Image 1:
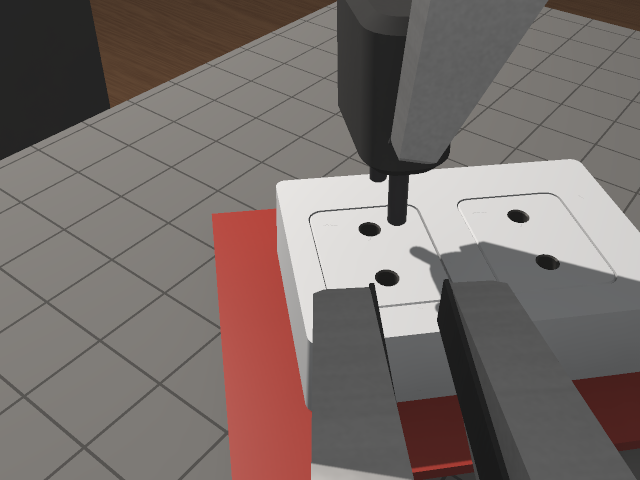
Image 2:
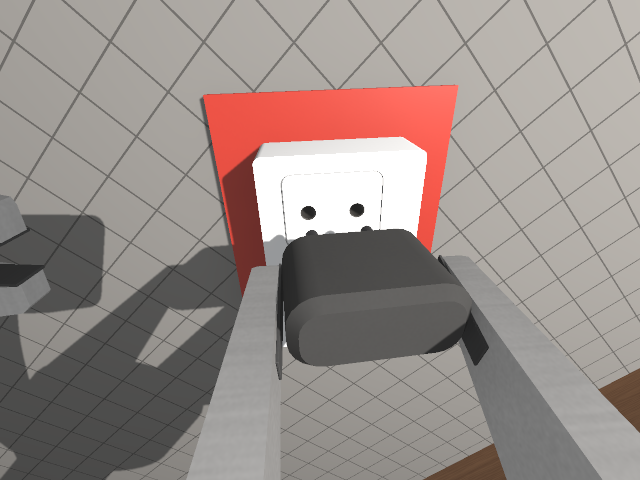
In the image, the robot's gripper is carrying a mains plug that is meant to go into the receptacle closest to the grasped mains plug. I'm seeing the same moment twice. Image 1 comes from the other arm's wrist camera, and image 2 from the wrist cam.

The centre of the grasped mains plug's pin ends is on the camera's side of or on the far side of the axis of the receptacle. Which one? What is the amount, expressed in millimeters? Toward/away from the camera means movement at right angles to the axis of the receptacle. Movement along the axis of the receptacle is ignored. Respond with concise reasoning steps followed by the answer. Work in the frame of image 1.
Image 1: leading end at [386, 199], receptacle at [378, 252]
Image 2: leading end at [339, 232], receptacle at [332, 211]
Let g be the gap along the axis, d the offset away from image 1's camera, and s the offset to the right in image 1
s ≈ 0.7 mm
In image 1 it looks 12.8 mm out along the axis: 0.76 g + 0.65 d = 12.8
In image 2 it looks 0.2 mm across the axis (right is positive): 0.86 d - 0.51 s = 0.2
Solving: g = 16.3 mm, d = 0.6 mm
Answer: 0.6 mm to the far side
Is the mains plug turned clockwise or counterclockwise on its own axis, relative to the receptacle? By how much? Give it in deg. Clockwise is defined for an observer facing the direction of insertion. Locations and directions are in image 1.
1° clockwise
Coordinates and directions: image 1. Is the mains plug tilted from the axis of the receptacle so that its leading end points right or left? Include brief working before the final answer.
Leading end at [386, 199]
30 mm back along its center line: [391, 81]
If it were straight, that would be at [399, 84]
The difference has a component of 8.6 px left
At about 4.74 px/mm, that's 8.6 / 4.74 = 1.8 mm
Its rear end leans asin(1.8 / 30) = 3° that way, so its leading end points right
Answer: Right
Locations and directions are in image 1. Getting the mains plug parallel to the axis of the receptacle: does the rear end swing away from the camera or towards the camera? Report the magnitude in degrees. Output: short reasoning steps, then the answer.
Leading end at [386, 199]
30 mm back along its center line: [391, 81]
If it were straight, that would be at [399, 84]
The difference has a component of 3.2 px away from the camera
At about 2.16 px/mm, that's 3.2 / 2.16 = 1.5 mm
Its rear end leans asin(1.5 / 30) = 3° that way, so its leading end points towards the camera
Answer: 3° towards
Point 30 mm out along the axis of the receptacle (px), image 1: [389, 152]
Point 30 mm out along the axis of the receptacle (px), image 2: [343, 251]
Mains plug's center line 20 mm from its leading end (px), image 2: [352, 262]
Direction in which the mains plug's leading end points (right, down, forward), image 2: [-0.13, -0.44, 0.89]
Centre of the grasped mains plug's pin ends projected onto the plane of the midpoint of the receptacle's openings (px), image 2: [333, 213]
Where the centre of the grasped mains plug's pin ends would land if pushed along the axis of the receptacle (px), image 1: [381, 251]
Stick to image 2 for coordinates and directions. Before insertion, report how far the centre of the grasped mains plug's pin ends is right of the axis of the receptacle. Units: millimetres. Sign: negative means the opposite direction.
+0.2
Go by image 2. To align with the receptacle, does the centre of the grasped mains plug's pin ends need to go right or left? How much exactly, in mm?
0.2 mm left
